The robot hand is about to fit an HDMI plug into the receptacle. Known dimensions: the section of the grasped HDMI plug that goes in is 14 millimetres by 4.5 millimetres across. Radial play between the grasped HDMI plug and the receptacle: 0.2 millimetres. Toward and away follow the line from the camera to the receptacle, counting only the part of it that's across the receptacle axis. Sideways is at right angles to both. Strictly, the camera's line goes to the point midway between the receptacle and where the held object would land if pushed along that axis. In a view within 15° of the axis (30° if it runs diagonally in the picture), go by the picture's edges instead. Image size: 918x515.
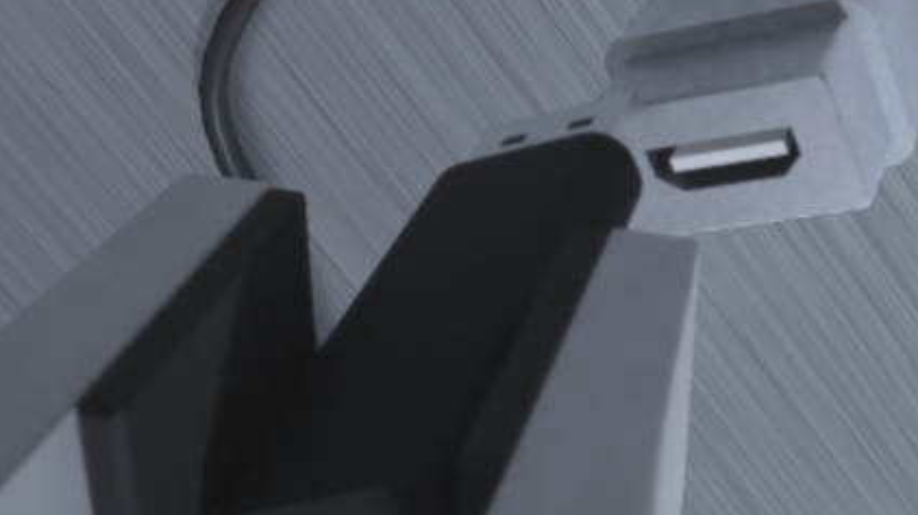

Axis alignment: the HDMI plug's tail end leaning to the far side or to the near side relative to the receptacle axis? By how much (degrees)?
Near side, 6°

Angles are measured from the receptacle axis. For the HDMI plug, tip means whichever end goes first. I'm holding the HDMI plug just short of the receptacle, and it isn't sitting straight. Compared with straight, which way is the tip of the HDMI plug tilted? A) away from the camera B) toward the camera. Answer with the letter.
A

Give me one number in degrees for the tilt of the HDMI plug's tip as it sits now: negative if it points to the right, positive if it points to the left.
+5°
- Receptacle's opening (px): [725, 161]
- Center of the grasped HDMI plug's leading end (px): [571, 128]
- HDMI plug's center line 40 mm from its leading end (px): [382, 468]
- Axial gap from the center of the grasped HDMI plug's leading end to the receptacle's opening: 2.5 mm
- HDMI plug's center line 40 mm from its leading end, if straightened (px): [302, 482]
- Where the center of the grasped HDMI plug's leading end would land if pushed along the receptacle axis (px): [582, 113]
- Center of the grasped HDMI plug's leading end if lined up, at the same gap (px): [716, 177]
